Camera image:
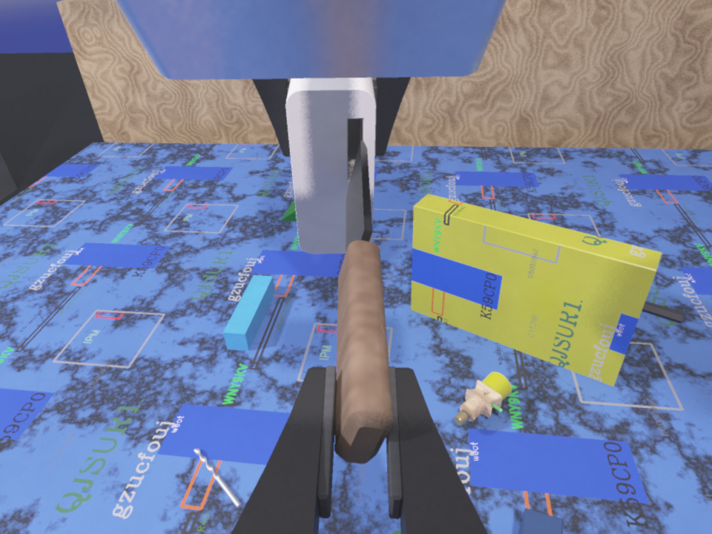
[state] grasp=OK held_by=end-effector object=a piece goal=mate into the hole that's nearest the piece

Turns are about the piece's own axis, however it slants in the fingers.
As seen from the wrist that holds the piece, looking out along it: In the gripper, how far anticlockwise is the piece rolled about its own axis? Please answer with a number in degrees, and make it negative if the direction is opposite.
-14.5
